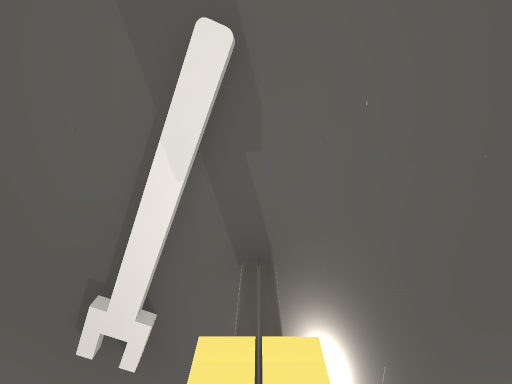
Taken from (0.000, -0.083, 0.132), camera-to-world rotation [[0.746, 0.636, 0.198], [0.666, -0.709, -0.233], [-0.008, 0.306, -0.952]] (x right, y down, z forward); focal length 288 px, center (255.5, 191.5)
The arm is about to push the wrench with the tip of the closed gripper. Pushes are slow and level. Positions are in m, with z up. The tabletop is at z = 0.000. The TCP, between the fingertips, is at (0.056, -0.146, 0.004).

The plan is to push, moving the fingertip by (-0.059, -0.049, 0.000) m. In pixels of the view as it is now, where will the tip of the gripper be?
(107, 267)

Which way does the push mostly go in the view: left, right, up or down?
left

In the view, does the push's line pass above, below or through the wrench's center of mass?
Below it

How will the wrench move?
It slides, and turns clockwise by about 15° (seen from above).
